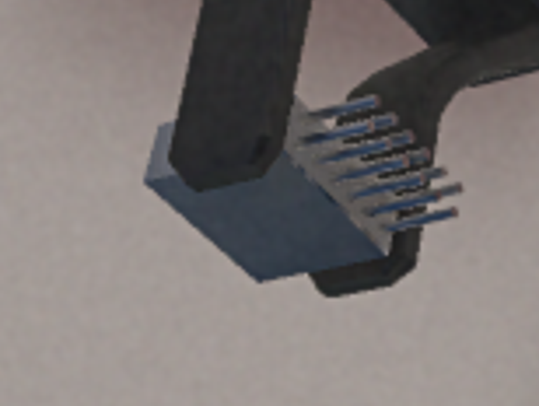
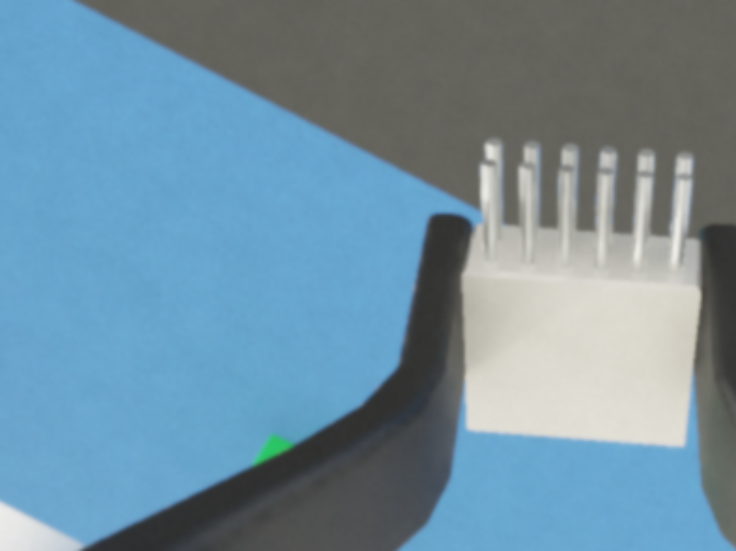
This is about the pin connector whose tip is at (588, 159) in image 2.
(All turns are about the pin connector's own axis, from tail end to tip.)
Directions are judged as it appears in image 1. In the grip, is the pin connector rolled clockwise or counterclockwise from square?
Clockwise
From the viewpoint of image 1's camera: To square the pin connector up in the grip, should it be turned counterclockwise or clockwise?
Counterclockwise
